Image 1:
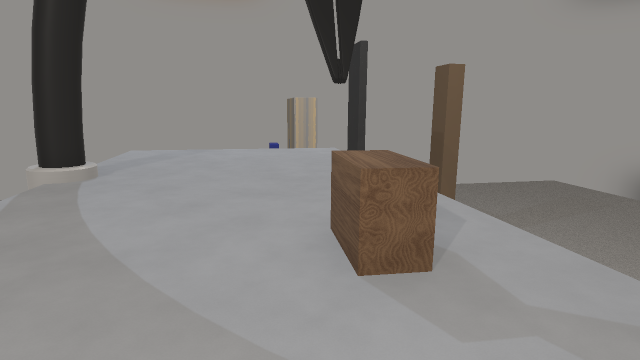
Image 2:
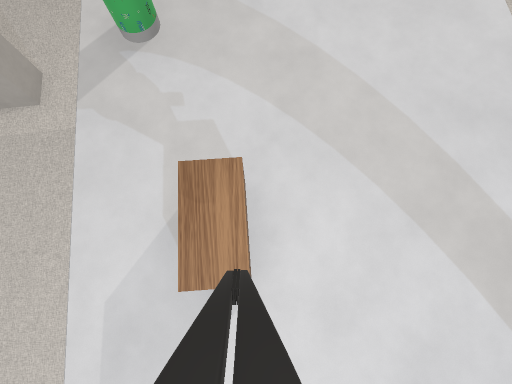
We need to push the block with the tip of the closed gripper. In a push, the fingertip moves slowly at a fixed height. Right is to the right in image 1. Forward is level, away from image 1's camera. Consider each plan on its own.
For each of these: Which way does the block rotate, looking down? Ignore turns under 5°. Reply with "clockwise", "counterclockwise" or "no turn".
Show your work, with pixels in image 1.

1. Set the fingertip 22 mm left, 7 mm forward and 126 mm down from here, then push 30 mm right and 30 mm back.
Center of mass: (375, 203)
Path: (313, 224) to (349, 235)
Looking along the push, its line passes 2 mm right of the center of mass.
The fingertip meets that side 54° from head-on, so it slides along it, and the force ends up left of the center of mass.
That turns it clockwise.
Answer: clockwise

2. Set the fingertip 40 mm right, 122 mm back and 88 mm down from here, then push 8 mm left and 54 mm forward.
Center of mass: (375, 203)
Path: (421, 230) to (388, 205)
The line of the push goes through the center of mass.
That leaves almost no lever to turn it.
Answer: no turn

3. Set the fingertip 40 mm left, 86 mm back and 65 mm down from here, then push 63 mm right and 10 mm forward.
Center of mass: (375, 203)
Path: (282, 176) to (379, 174)
Looking along the push, its line passes 37 mm right of the center of mass.
Pushing on the right turns it counterclockwise.
Answer: counterclockwise
